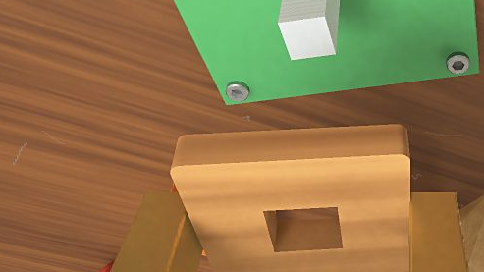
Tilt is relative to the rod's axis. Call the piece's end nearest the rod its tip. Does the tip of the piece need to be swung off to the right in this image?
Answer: Yes.
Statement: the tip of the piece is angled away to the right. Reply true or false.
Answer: false
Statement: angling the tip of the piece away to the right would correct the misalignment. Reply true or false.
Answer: true
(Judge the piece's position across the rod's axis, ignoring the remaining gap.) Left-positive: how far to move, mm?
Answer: 3 mm
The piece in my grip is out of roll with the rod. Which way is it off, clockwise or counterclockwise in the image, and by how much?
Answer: Clockwise, by 8°.
